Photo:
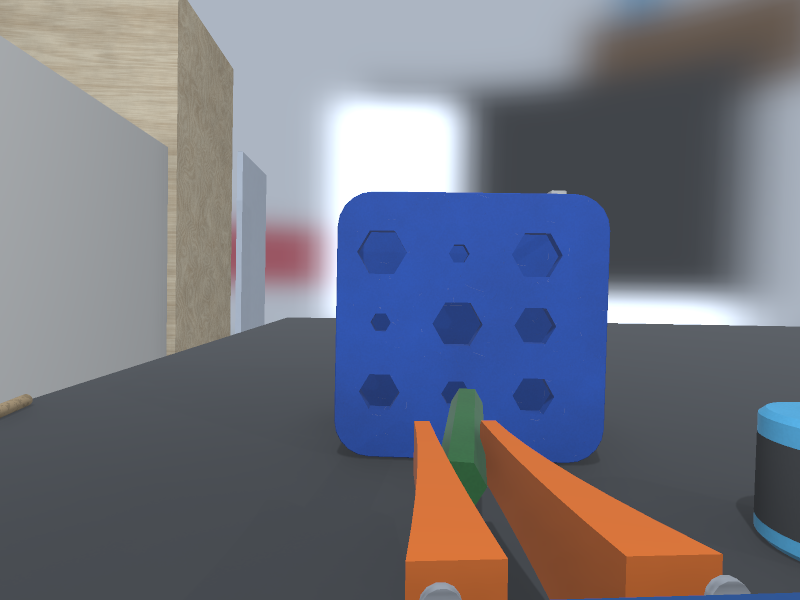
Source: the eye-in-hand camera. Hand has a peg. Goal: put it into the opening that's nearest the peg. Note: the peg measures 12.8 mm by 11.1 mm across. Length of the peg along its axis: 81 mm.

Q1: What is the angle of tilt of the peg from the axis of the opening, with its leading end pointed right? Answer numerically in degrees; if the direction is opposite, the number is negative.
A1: 7

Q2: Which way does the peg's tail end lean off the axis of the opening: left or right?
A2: left

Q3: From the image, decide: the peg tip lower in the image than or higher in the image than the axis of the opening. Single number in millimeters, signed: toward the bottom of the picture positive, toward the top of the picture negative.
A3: -0.4

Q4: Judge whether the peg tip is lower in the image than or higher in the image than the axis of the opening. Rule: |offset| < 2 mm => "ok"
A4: ok

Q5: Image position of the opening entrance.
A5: (455, 394)

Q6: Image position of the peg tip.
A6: (466, 402)

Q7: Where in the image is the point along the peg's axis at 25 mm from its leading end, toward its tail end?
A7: (465, 419)

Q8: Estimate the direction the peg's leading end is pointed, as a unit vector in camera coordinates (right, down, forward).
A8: [0.16, -0.03, 0.99]

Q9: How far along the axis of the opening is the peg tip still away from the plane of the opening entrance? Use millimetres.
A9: Unclear from nearly end-on: roughly 11 to 34 mm. A look from the side would settle it.

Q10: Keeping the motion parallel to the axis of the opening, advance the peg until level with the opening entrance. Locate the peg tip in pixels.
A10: (462, 393)

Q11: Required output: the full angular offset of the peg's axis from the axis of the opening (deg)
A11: 7
